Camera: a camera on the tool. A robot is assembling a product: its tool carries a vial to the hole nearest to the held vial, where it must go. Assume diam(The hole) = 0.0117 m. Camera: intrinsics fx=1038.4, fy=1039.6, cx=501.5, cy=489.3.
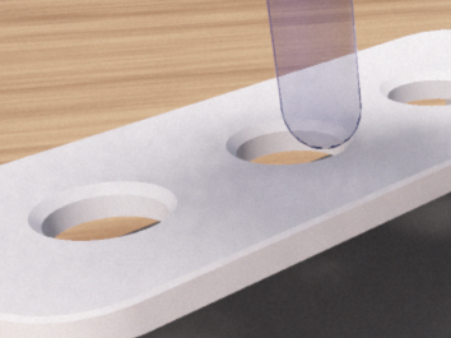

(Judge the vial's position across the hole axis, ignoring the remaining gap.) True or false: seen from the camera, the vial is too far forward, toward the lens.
True
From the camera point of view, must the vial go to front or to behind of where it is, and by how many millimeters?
To behind, 2.7 mm
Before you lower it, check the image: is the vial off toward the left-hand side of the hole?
No
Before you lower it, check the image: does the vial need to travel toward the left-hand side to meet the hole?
Yes
